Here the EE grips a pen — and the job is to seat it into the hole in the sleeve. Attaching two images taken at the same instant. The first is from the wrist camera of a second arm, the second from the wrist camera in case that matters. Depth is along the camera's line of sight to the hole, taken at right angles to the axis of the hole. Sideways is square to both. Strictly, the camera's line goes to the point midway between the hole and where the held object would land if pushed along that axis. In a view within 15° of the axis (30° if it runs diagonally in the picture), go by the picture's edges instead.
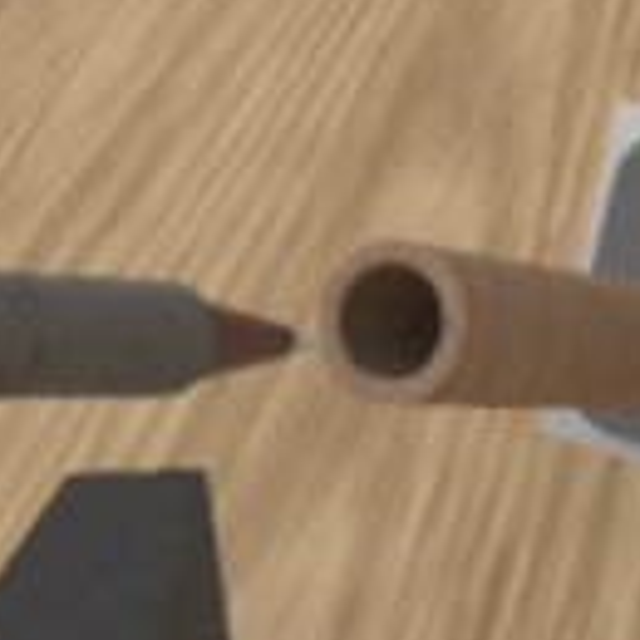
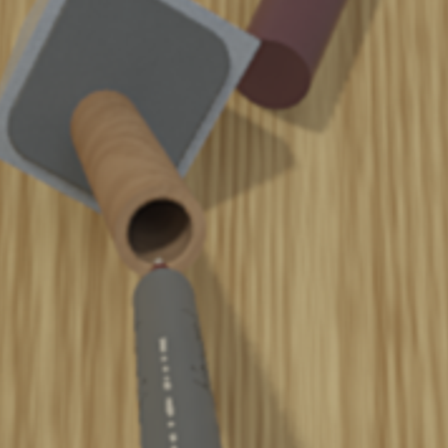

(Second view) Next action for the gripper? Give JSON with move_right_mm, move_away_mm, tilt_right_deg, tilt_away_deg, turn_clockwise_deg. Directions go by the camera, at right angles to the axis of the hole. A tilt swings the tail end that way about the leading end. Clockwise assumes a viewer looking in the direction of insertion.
{"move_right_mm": 1.8, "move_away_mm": -0.7, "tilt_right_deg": 5, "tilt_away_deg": 3, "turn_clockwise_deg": 0}
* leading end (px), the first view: [320, 342]
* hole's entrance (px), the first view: [389, 322]
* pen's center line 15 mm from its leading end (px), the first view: [175, 339]
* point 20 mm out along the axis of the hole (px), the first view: [237, 307]
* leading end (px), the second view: [159, 262]
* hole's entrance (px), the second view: [160, 232]
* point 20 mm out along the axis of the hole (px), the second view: [183, 276]
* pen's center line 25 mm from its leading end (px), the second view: [166, 324]
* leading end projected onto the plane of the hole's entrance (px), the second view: [150, 244]
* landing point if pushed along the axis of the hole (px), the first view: [378, 346]
